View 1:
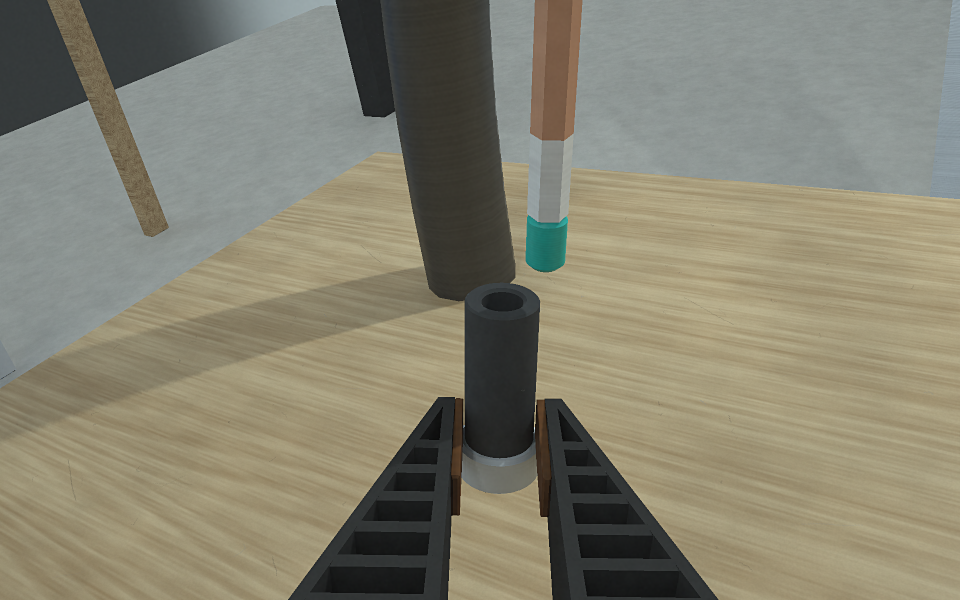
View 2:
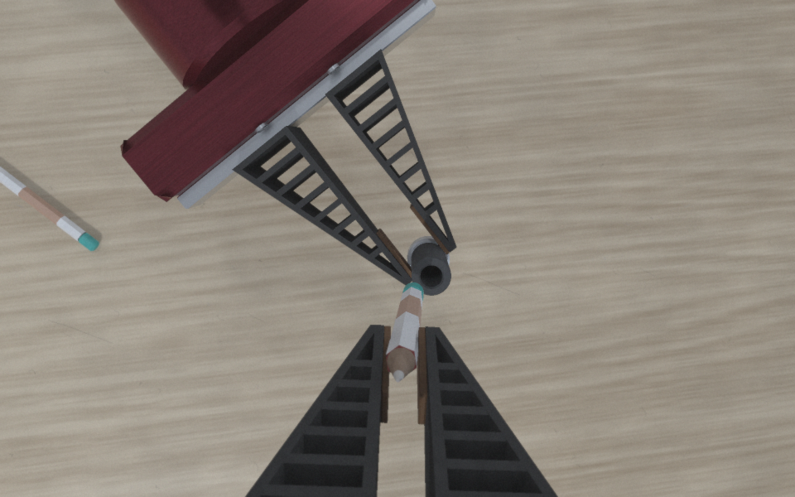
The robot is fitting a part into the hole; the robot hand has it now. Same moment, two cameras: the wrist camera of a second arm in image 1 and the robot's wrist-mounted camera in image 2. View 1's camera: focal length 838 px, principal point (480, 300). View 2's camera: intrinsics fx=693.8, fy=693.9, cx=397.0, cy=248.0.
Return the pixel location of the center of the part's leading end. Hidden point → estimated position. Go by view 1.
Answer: (545, 264)
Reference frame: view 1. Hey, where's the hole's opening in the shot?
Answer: (502, 299)
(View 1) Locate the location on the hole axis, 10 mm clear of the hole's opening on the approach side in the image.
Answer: (503, 251)
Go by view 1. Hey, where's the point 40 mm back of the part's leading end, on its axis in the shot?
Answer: (556, 44)
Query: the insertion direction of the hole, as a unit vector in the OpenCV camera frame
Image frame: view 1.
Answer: [-0.01, 0.87, 0.49]
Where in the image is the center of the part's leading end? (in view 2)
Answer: (413, 292)
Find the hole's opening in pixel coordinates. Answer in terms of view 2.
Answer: (431, 276)
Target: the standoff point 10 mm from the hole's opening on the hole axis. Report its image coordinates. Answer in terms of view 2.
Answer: (432, 282)
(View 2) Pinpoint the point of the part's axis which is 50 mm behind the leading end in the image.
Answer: (408, 322)
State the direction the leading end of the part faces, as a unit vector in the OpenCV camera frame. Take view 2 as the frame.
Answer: [0.05, -0.10, 0.99]
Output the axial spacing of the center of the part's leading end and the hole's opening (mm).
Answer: 8 mm
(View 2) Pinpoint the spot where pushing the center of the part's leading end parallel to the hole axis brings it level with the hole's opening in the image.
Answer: (413, 287)
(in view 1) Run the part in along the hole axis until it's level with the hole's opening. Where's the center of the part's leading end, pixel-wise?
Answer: (543, 302)
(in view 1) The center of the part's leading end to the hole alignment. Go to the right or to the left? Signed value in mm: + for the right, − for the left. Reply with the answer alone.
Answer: -8
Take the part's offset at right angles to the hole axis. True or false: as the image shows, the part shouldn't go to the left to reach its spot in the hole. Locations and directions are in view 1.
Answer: False
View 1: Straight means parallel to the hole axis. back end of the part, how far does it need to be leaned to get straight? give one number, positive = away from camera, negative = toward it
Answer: +4°
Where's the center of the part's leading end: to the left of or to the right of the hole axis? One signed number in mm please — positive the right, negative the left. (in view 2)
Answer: -7
